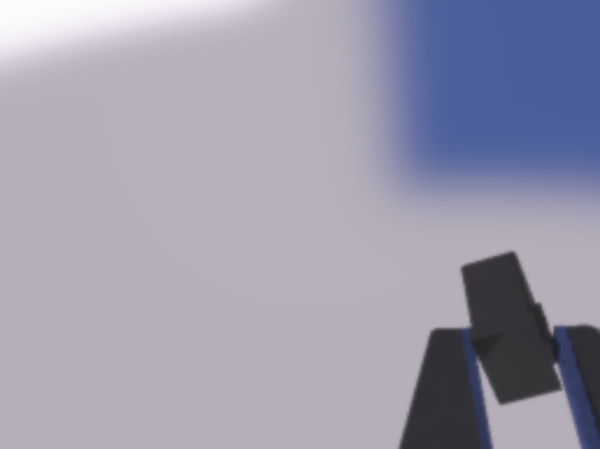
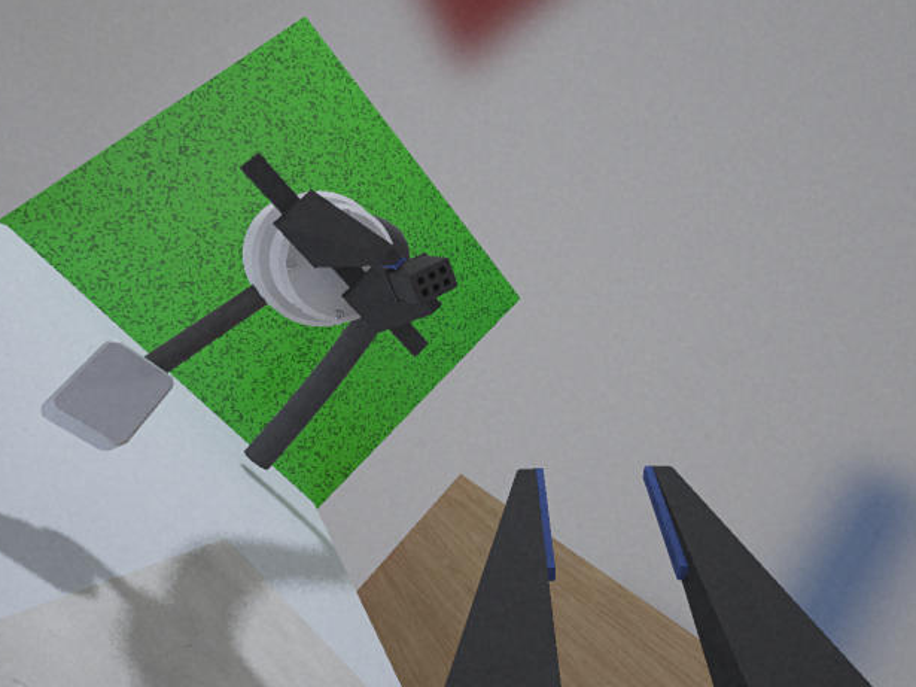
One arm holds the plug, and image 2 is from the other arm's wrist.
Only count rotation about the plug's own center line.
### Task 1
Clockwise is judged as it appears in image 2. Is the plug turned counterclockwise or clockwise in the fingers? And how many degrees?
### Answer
Clockwise, 19 degrees
